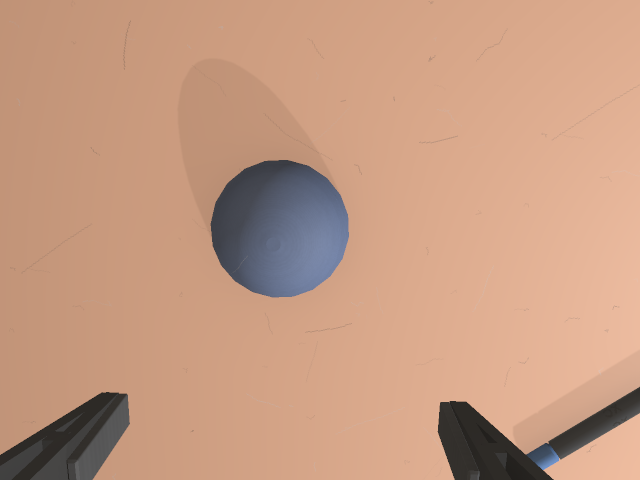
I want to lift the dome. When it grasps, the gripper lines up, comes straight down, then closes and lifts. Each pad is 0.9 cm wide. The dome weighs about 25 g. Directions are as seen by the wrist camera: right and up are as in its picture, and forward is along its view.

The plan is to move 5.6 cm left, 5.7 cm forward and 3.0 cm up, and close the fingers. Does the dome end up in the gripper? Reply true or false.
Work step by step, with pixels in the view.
Open fingertips: [35, 274] and [249, 279]
Their height above the table: 2.0 cm
Way in: a finger hits the dome at [266, 272].
Answer: false

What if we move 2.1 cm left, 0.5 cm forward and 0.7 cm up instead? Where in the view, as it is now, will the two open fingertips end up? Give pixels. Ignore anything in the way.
[58, 376] and [355, 383]

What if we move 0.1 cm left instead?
[127, 408] and [436, 416]

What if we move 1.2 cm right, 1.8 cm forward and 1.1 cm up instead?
[192, 349] and [463, 355]
